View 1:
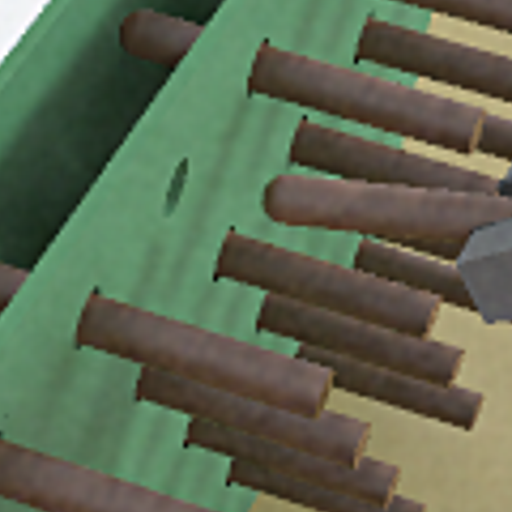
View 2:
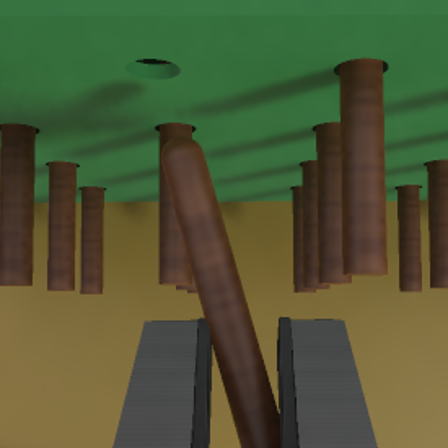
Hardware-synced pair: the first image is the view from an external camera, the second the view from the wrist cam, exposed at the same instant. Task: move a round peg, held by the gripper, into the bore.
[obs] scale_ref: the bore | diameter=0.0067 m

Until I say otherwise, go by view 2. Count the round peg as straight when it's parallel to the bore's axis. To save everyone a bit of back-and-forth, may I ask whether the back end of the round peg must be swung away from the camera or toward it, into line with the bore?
Away
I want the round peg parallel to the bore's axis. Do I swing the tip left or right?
right
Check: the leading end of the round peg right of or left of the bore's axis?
right
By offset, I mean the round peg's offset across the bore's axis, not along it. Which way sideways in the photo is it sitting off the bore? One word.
right
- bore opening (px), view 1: (176,187)
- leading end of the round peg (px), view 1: (261,196)
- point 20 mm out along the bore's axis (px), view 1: (357,243)
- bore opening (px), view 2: (153,69)
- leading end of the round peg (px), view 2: (177,138)
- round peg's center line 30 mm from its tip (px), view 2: (245,380)
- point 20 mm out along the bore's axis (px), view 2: (152,233)
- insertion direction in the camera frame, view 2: [-0.01, -1.00, 0.07]
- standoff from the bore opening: 8.5 mm
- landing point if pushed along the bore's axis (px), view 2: (177,69)
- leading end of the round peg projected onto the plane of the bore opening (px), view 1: (185,173)
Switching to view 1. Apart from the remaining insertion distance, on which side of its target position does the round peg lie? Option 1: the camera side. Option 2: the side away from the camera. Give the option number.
2
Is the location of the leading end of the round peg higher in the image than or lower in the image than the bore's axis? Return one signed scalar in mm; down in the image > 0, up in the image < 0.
-1.7
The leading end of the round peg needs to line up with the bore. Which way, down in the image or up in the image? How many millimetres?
down, 1.7 mm
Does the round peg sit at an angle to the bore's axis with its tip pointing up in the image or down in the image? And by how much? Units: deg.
down, 11°
